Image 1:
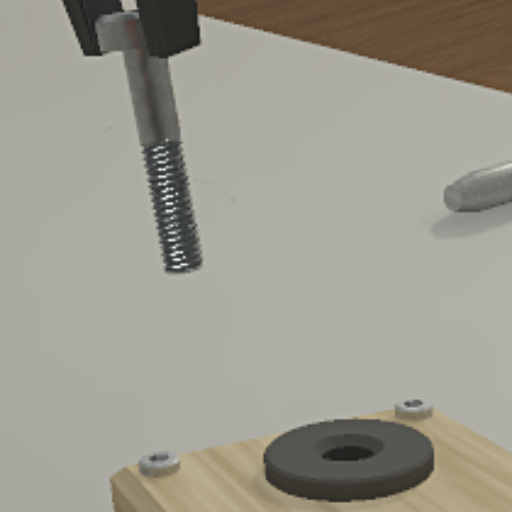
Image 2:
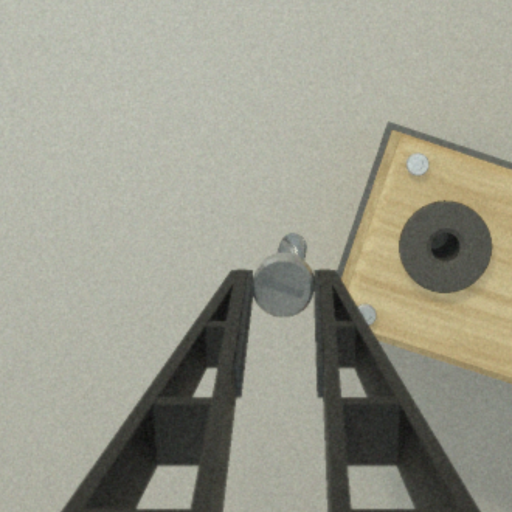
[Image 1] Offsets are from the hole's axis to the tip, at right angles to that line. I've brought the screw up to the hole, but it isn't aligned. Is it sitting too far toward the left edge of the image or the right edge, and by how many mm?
The left edge, 20.1 mm
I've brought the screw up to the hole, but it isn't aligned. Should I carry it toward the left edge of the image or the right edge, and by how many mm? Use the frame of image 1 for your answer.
The right edge, 20.1 mm
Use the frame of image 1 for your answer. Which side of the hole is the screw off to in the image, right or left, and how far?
Left, 20.1 mm
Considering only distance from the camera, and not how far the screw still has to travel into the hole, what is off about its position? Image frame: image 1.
It is too far from the camera
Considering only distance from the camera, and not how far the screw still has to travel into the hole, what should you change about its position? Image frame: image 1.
Move it closer to the camera
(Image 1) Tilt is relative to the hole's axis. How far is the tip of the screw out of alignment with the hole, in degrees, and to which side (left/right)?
5 degrees, right
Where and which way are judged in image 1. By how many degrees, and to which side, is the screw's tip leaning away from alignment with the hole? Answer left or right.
5 degrees, right
